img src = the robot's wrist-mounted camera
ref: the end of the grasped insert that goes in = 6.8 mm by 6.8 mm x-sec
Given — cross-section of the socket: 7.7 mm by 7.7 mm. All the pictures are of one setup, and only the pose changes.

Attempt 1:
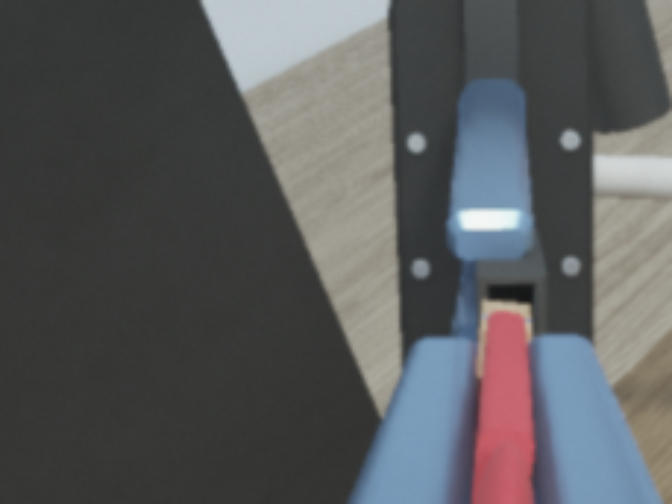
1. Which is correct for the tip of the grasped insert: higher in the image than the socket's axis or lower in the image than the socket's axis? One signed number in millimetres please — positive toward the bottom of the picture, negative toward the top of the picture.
-0.4

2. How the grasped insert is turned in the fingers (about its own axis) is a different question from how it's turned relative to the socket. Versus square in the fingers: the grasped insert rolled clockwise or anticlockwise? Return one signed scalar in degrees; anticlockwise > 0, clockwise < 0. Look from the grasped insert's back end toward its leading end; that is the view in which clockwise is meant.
-7

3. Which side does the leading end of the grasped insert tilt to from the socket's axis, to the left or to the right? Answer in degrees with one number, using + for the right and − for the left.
0

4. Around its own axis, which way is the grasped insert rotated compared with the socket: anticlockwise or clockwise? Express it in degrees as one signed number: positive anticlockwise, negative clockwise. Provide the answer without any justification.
-7

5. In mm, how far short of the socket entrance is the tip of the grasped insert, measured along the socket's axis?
Unclear when looking along the axis: roughly 9 to 27 mm. A side view would settle it.

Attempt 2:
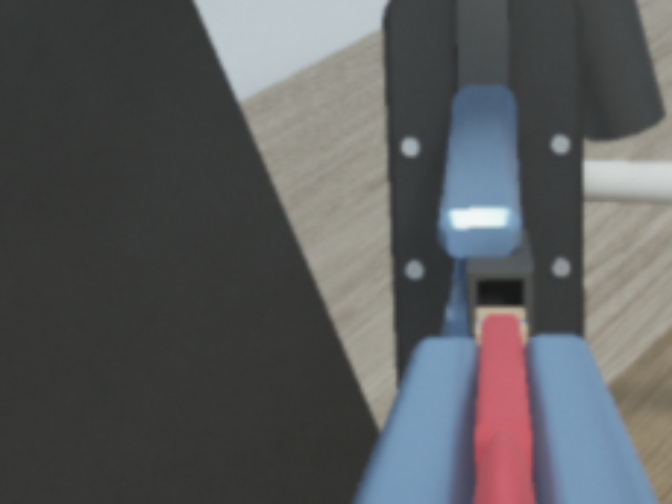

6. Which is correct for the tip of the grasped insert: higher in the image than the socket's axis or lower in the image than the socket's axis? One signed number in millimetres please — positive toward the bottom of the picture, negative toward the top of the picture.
0.0

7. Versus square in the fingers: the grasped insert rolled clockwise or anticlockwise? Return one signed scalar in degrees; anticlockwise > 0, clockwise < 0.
0

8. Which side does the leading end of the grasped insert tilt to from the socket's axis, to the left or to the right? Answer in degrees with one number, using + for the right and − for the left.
0

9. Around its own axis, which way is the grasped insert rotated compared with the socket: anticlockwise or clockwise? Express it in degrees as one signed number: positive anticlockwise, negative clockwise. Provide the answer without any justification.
0

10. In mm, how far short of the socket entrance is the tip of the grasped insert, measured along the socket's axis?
Unclear when looking along the axis: roughly 15 to 34 mm. A side view would settle it.

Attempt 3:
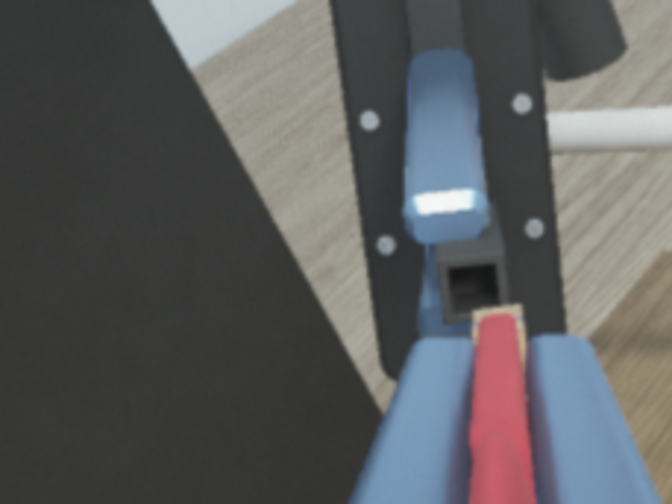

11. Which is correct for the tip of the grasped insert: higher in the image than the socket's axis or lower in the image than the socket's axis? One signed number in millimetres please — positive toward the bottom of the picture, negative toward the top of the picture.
2.2

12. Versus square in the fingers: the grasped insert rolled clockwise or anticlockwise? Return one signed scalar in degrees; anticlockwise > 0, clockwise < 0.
7

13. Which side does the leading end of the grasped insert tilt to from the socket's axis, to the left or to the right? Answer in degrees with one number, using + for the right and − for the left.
2

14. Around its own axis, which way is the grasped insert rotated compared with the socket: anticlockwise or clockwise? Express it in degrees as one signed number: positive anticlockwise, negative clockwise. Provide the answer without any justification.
2

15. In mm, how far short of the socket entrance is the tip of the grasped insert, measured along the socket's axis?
Unclear when looking along the axis: roughly 12 to 30 mm. A side view would settle it.

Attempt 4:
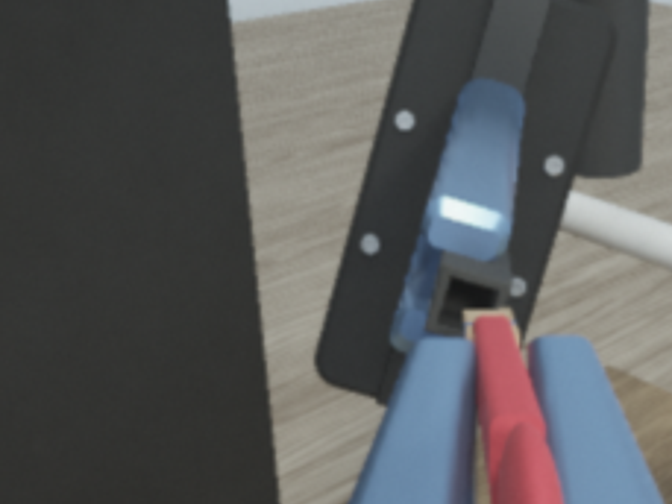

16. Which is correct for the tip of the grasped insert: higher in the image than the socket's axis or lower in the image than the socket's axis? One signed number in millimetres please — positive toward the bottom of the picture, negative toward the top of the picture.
2.0

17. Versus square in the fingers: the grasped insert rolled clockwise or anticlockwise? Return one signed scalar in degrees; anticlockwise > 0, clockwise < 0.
0

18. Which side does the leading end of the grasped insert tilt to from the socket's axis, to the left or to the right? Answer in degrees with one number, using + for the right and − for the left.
-2

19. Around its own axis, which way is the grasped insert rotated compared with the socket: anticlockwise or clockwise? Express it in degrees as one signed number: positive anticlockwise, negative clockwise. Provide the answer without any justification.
18

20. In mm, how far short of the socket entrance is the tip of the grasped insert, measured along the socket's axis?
Unclear when looking along the axis: roughly 5 to 22 mm. A side view would settle it.
